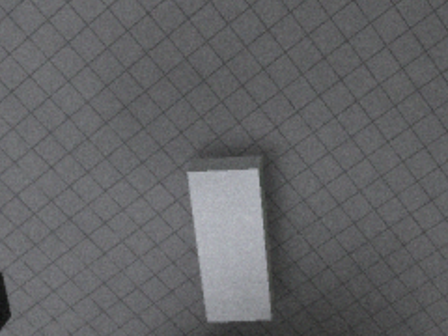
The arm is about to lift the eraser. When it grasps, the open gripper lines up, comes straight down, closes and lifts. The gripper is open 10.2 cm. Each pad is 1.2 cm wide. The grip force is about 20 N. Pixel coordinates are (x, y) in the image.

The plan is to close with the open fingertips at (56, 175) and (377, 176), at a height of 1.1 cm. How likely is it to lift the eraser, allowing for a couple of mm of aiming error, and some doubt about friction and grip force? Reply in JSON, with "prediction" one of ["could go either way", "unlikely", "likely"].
{"prediction": "could go either way"}
